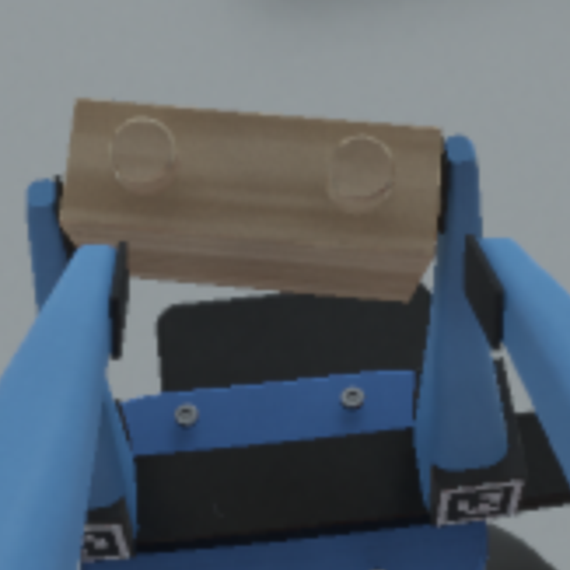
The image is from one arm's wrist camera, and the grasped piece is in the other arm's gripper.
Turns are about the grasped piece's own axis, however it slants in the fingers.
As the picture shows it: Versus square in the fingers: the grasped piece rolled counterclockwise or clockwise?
clockwise
